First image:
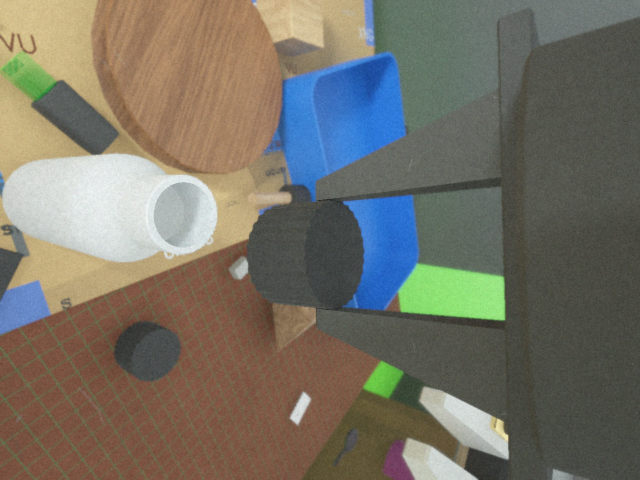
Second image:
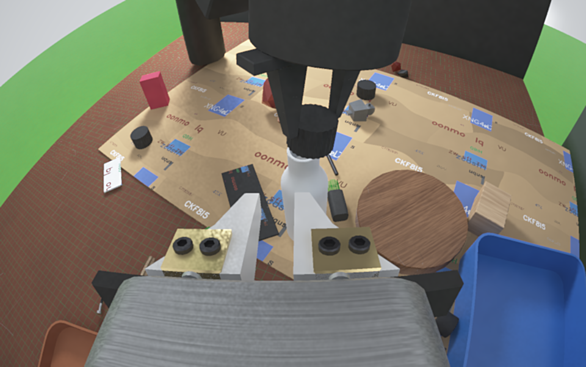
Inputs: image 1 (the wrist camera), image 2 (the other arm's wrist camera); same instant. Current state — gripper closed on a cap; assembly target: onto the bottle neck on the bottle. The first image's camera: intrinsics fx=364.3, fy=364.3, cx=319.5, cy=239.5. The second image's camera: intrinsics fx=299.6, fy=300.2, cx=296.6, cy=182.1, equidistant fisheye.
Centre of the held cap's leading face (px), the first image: (282, 254)
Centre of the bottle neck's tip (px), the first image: (185, 215)
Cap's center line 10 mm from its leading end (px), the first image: (309, 254)
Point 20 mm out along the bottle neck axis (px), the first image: (229, 220)
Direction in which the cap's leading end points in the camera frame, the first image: [-0.81, 0.03, 0.58]
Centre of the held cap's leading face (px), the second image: (310, 143)
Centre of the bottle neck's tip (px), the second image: (303, 149)
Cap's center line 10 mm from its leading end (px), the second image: (311, 130)
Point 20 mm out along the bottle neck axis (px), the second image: (302, 128)
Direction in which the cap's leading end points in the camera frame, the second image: [-0.07, 0.69, 0.72]
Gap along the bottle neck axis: 24.0 mm
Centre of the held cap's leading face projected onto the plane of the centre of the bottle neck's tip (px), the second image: (310, 169)
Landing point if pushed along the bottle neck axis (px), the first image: (229, 245)
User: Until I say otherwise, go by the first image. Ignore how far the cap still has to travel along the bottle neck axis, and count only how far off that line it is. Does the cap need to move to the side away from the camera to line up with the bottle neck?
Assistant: No
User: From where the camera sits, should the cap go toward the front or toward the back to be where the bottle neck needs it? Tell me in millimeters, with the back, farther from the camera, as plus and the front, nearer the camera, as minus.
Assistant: -18.1 mm
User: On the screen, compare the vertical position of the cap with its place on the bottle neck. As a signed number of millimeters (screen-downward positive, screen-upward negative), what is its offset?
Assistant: +7.3 mm
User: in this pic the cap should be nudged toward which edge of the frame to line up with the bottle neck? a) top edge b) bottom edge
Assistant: a
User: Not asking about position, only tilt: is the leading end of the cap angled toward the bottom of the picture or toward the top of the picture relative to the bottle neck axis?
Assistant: Down
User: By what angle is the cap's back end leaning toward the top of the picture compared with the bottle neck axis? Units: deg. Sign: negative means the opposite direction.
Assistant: 7.7
